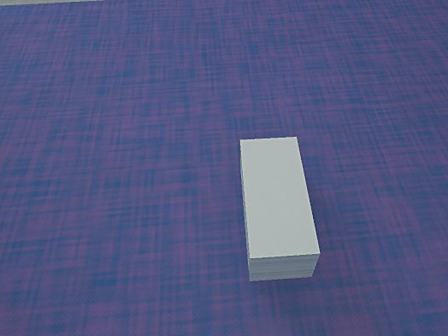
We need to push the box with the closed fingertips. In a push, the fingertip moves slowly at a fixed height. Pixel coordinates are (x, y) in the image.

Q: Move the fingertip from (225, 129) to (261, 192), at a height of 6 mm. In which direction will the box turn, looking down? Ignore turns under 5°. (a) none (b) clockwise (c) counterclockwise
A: a
